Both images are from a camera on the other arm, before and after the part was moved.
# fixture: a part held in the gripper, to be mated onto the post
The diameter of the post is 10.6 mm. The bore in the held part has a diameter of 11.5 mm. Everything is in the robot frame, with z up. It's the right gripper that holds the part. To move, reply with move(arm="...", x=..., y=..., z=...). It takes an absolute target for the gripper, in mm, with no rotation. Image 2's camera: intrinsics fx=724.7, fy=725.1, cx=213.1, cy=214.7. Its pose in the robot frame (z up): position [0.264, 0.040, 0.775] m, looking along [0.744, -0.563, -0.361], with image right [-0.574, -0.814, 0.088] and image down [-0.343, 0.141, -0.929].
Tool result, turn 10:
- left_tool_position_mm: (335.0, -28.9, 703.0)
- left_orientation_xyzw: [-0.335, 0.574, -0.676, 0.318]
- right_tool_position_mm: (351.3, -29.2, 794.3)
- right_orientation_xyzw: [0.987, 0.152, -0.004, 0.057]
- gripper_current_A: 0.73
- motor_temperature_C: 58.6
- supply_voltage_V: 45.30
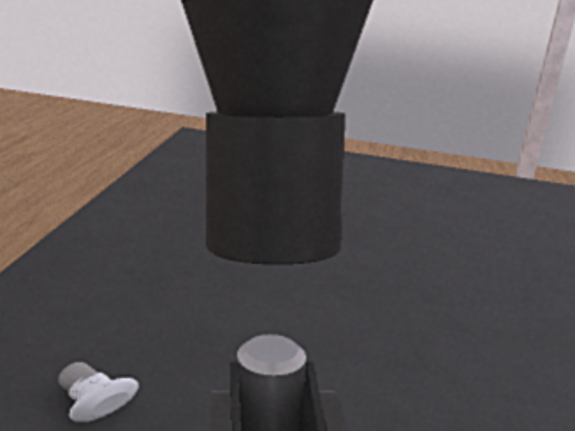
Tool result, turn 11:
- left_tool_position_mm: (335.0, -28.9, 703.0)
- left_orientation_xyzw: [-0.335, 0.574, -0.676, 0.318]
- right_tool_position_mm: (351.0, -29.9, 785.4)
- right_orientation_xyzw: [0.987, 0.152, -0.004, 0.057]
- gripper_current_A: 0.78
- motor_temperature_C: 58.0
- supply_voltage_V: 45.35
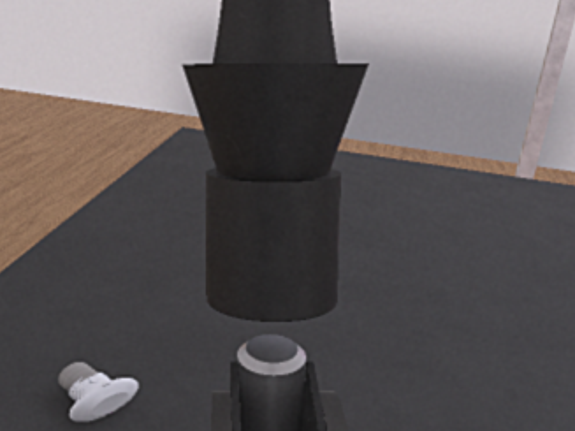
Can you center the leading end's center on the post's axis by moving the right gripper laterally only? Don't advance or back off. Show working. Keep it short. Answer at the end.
Now at (351.0, -29.9, 785.4)
Move by (-1.7, 1.0, 0.0)
x: 351.0 - 1.7 = 349.3
y: -29.9 + 1.0 = -28.9
z: 785.4 + 0.0 = 785.4
=> move(arm="right", x=349.3, y=-28.9, z=785.4)
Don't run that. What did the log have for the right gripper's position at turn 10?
(351.3, -29.2, 794.3)
